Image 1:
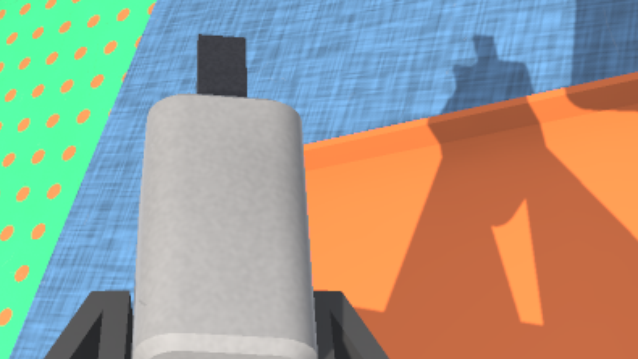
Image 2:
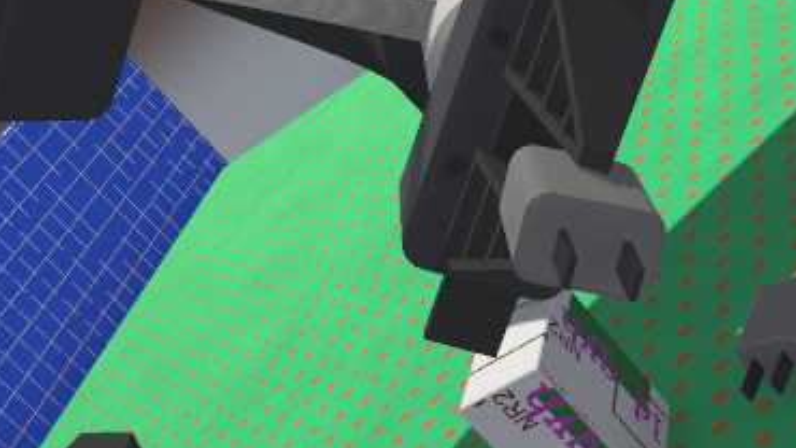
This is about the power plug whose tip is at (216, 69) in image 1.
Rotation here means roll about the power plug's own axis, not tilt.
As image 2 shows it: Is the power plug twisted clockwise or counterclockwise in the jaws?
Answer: Counterclockwise

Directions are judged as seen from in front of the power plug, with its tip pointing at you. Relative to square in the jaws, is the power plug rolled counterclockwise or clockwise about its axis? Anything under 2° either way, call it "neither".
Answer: Counterclockwise

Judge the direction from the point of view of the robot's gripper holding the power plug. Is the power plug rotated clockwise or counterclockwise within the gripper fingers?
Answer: Clockwise

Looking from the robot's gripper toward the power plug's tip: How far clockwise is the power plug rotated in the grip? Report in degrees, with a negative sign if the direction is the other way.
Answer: 6
